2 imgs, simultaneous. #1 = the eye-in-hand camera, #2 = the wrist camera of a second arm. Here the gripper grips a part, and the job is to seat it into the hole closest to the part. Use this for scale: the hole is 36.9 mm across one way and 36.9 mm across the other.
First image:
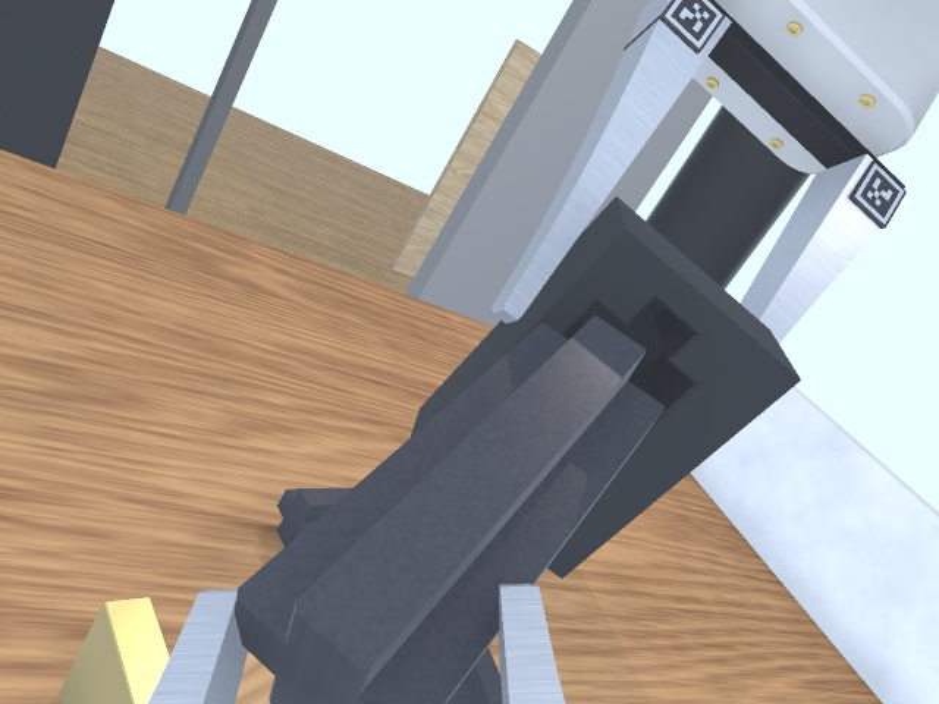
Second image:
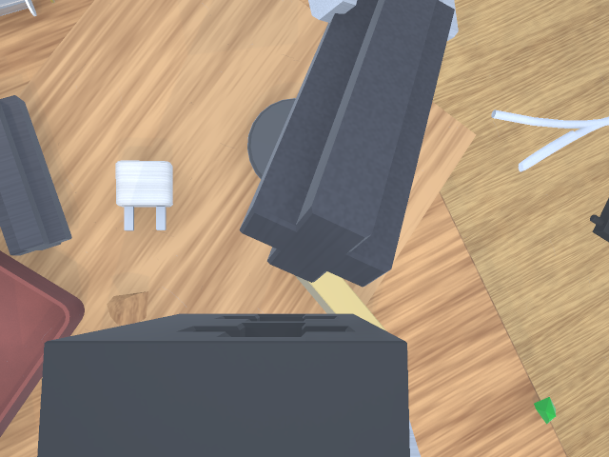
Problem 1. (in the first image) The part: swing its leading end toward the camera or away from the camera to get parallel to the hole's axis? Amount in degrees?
away, 1°

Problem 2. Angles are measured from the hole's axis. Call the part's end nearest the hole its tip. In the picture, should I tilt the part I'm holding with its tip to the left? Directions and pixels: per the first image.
Yes

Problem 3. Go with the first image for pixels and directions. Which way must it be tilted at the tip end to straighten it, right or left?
left

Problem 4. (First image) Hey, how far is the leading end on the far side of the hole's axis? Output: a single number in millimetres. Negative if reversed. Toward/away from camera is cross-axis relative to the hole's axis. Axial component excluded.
-5.5

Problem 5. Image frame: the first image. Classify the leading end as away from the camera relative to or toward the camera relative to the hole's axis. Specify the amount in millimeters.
toward, 5.5 mm

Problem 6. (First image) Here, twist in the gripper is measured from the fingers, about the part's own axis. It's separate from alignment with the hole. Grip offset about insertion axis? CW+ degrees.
+20°

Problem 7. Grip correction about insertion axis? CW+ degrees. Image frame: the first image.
-20°

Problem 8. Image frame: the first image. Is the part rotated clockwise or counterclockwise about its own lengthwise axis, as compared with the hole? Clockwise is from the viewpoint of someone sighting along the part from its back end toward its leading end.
counterclockwise

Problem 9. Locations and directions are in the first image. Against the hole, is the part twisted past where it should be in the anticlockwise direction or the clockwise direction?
anticlockwise
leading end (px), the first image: (592, 381)
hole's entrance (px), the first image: (626, 364)
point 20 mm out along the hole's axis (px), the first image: (633, 399)
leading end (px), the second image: (312, 252)
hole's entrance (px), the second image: (268, 328)
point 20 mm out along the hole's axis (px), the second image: (269, 243)
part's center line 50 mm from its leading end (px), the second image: (361, 106)
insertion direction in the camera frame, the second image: [0.00, 0.99, -0.12]
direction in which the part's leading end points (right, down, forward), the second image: [-0.29, 0.83, -0.47]
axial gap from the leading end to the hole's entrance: 18.0 mm
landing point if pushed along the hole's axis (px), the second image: (312, 327)
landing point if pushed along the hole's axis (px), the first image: (589, 350)

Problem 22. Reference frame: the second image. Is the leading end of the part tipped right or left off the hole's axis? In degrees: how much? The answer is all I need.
left, 18°

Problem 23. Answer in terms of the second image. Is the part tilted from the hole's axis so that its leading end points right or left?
left
